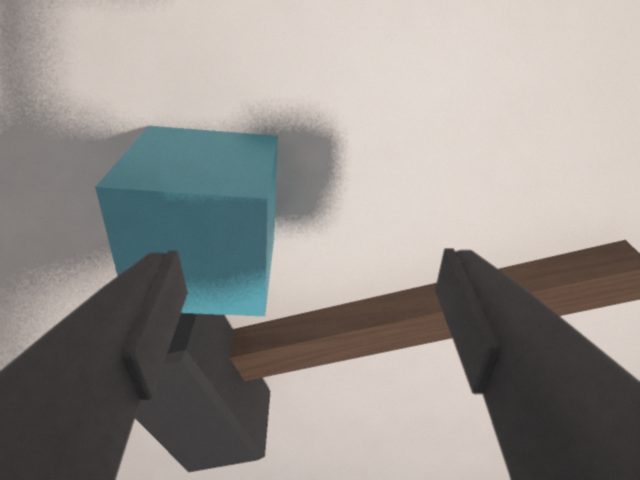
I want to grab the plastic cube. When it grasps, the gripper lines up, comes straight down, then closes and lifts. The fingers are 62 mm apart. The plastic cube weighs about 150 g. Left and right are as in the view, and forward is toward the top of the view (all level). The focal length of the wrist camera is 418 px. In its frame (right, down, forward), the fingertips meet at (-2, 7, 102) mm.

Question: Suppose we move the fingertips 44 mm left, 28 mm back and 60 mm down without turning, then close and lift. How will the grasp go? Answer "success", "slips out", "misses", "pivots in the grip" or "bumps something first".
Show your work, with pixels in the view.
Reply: Open fingertips: (122, 228) and (278, 227)
Their height above the table: 35 mm
Way in: clear.
The fingers overlap it by 20 mm from their tips.
Width at the pads: 55 mm
Once gripped, the pads press on it about 5° from head-on.
Weight: about 150 g
Center of mass: (205, 218), 1 mm horizontally from the middle of where it's gripped
The pads can hold that.
Answer: success

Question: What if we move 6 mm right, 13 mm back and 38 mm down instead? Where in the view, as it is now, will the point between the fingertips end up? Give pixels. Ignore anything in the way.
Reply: (330, 228)

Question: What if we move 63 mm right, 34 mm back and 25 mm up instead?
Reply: (571, 442)
